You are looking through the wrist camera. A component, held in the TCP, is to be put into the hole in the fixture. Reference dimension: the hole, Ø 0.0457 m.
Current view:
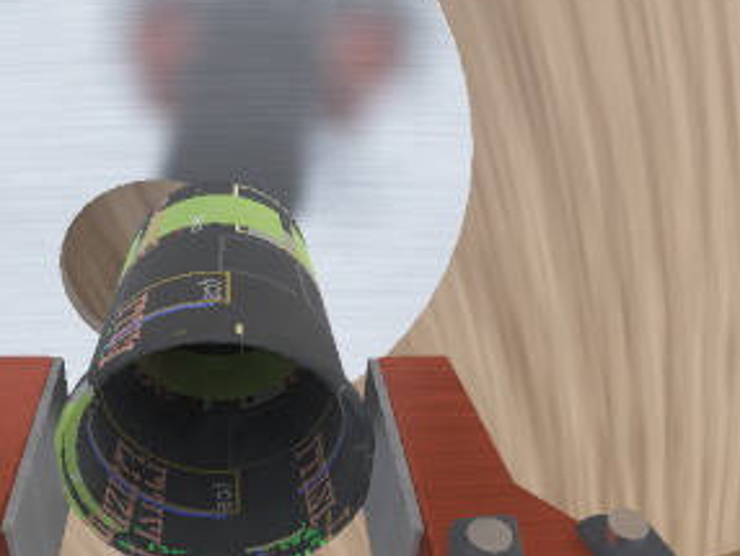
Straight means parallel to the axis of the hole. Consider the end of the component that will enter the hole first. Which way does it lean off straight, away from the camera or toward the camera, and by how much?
Away from the camera, 6°
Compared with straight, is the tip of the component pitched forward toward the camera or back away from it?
The tip is pitched back away from the camera.
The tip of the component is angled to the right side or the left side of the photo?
It is angled to the left side.
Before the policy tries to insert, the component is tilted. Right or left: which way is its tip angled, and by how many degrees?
Left, 3 degrees
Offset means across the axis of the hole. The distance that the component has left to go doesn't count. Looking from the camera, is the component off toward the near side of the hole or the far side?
Near side
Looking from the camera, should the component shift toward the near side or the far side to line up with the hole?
Far side
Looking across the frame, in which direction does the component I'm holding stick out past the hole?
To the right.
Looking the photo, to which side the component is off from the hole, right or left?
Right
